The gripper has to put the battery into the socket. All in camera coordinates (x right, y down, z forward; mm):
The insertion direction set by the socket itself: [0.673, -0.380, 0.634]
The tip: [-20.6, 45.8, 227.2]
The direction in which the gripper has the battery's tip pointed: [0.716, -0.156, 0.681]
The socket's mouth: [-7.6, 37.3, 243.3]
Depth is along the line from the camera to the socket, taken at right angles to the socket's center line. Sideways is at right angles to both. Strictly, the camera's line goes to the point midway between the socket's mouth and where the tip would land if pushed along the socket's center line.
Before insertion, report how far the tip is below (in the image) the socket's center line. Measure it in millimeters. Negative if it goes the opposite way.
1.3
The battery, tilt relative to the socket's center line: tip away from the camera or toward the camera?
away
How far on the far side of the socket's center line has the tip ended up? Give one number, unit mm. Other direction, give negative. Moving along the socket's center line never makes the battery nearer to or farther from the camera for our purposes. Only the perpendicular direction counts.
-2.4
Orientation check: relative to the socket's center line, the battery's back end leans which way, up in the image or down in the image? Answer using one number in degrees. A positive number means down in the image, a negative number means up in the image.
-12
